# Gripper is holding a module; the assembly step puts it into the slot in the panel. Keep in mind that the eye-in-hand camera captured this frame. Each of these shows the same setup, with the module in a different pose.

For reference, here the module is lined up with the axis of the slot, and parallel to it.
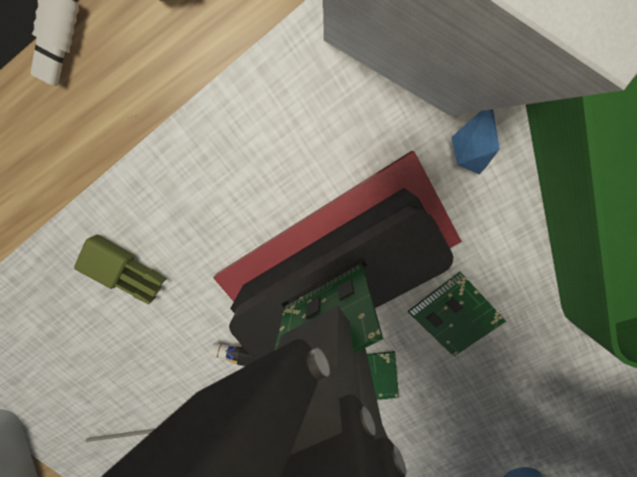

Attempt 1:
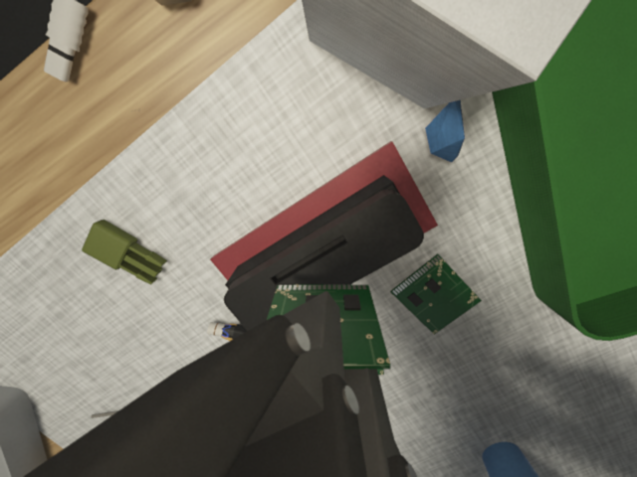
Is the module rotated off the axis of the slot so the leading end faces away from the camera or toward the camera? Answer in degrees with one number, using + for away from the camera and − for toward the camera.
0
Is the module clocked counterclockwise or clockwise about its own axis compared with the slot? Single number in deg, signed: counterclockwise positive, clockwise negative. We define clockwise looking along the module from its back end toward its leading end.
-32
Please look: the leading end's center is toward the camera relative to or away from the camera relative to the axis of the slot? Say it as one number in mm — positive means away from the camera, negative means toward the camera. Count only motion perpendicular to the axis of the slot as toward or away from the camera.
3.3
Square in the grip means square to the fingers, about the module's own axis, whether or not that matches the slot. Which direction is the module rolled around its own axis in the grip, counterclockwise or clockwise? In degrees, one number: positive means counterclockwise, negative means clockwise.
-32
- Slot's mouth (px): (307, 261)
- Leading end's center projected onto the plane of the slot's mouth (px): (323, 269)

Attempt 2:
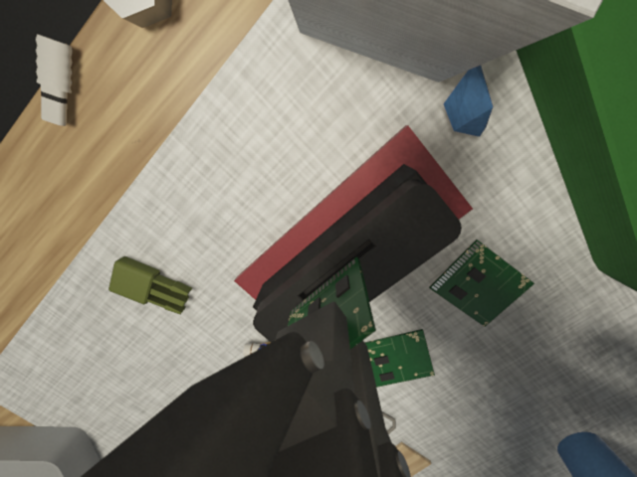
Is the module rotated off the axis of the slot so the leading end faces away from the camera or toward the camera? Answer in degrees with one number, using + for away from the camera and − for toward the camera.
1
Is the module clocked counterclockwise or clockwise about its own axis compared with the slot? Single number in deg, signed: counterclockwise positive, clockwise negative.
1
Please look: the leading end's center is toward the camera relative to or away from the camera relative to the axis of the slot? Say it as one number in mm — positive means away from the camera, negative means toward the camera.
4.1
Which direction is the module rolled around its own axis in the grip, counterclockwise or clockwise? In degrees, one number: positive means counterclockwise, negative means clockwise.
11
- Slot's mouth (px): (335, 272)
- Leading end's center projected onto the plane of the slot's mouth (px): (324, 280)

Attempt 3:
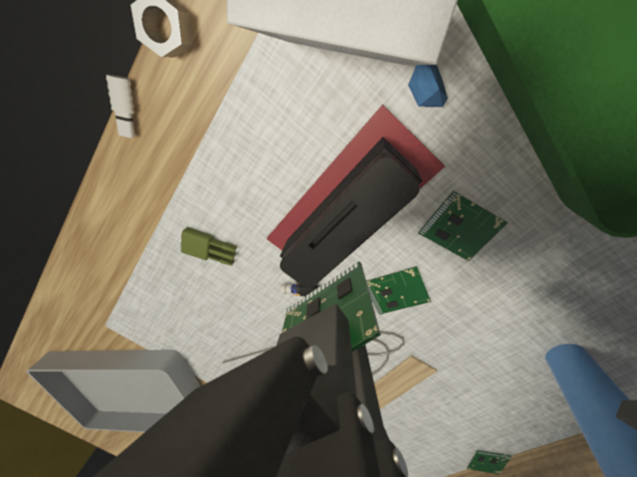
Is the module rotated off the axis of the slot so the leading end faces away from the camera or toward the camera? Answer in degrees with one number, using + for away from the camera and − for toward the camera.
12
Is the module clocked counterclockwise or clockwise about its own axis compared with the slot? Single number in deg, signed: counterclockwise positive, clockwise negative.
-13
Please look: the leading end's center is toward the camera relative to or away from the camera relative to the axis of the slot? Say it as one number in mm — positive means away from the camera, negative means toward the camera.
-3.1
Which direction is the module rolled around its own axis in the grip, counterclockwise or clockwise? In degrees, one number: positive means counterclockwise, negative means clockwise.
4
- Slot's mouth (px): (331, 227)
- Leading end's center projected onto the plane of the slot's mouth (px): (335, 223)

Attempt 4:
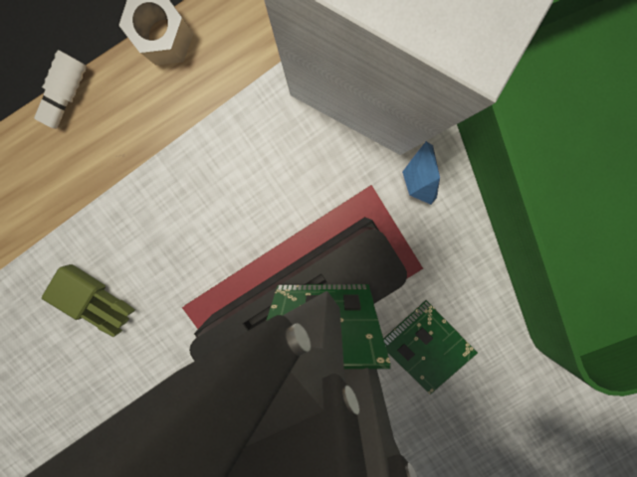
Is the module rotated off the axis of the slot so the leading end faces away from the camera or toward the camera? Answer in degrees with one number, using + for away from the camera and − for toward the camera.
-12
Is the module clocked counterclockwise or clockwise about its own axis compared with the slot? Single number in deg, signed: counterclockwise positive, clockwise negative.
-32
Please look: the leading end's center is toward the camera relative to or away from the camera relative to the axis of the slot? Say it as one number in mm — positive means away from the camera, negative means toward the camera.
-10.7
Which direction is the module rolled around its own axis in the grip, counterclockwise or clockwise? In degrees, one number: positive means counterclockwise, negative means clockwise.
-32
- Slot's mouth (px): (284, 303)
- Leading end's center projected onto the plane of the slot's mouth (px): (322, 284)

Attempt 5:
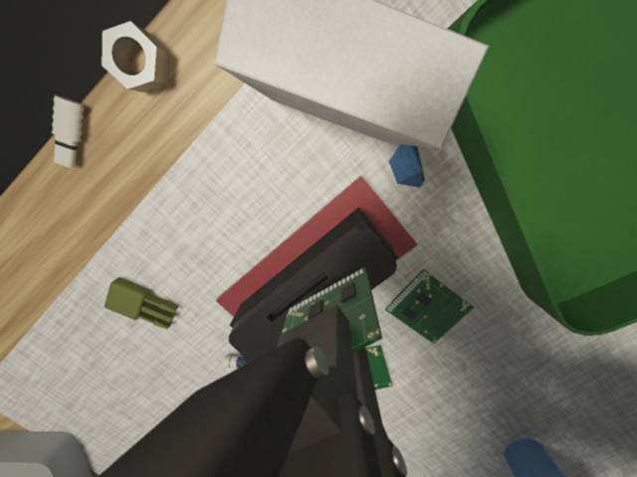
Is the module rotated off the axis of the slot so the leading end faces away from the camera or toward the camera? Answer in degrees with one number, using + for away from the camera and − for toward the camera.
2
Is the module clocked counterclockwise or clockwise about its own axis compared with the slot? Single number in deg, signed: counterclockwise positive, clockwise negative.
-8
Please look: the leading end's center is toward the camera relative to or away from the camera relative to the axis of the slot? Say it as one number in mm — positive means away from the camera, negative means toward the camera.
-19.9
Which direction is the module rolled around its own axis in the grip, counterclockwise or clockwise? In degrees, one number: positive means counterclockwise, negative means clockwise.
0
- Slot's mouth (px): (296, 298)
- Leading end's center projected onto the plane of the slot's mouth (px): (327, 266)

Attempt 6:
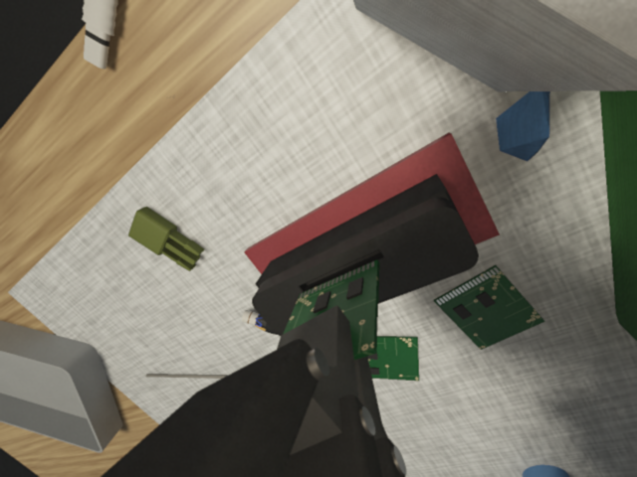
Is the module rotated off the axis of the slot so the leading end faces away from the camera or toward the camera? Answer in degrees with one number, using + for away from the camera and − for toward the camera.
0
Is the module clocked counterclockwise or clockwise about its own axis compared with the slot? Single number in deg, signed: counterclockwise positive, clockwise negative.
0
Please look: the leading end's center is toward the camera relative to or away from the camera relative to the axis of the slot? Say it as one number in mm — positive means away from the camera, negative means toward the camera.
-0.1
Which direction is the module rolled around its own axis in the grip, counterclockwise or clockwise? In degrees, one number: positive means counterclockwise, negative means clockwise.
0
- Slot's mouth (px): (338, 273)
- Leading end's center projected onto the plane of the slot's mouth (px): (339, 273)

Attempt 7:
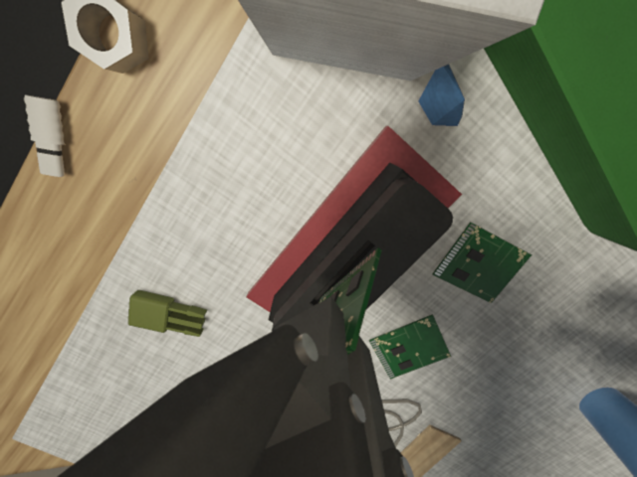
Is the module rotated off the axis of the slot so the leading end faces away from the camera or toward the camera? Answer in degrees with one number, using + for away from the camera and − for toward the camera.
-7
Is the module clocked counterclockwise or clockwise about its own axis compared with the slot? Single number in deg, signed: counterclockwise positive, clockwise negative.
2
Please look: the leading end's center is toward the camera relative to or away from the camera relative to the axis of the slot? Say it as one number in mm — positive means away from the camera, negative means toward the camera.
-6.3
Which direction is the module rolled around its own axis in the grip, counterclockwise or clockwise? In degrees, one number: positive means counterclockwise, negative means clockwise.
20
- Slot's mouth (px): (341, 275)
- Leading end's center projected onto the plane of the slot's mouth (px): (345, 262)
